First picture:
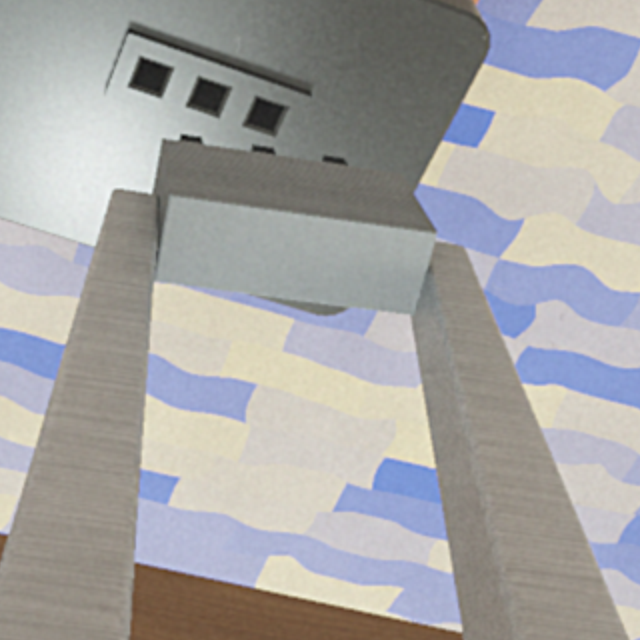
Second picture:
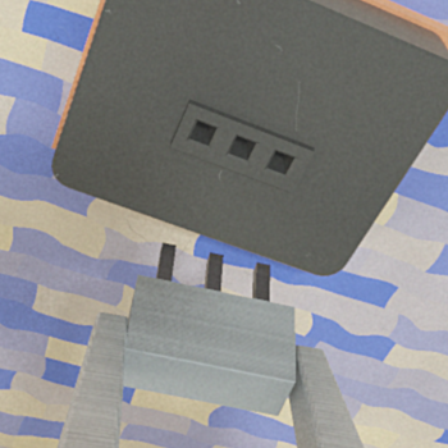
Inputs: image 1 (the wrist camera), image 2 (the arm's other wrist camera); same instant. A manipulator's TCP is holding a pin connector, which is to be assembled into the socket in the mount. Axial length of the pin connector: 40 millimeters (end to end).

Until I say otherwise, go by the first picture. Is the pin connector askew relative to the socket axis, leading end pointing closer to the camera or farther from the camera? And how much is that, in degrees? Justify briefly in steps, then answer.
If it were straight, the pin connector would be seen about 28° from end-on
It's seen about 21° from end-on
Its tail end leans 28 - 21 = 7° closer to the camera, so its leading end points farther from the camera
So: Farther, 7°
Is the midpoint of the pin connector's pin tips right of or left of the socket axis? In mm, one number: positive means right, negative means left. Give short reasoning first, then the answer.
Leading end at [260, 156], socket at [208, 97]
Gap along the axis ≈ 41.0 mm
Pushed straight in, it lands at [248, 54]
Its miss has a component of 43.2 px right
Scale that way ≈ 5.17 px/mm
Offset = 43.2 / 5.17 = 8.4 mm
So: 8.4
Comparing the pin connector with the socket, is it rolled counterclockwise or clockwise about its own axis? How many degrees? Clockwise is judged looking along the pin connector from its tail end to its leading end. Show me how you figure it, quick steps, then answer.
Across its leading end, its midline runs from [178, 143] to [341, 168]
Matched to the socket, that would run from [182, 130] to [337, 181]
So it's rolled about 10° counterclockwise
So: Counterclockwise, 10°
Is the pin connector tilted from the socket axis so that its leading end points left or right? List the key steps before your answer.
Leading end at [260, 156]
30 mm back along its center line: [286, 228]
If it were straight, that would be at [273, 254]
The difference has a component of 15.2 px right
At about 6.99 px/mm, that's 15.2 / 6.99 = 2.2 mm
Its tail end leans asin(2.2 / 30) = 4° that way, so its leading end points left
So: Left
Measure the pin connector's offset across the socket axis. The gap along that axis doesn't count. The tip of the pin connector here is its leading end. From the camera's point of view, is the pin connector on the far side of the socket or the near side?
The near side
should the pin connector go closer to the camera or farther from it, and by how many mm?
farther from the camera, 8.2 mm
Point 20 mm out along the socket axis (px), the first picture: [211, 144]
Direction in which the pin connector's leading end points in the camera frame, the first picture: [-0.10, -0.37, 0.92]
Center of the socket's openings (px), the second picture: [242, 149]
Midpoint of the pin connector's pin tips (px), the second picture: [215, 258]
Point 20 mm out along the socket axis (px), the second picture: [245, 185]
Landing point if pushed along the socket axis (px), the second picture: [214, 176]
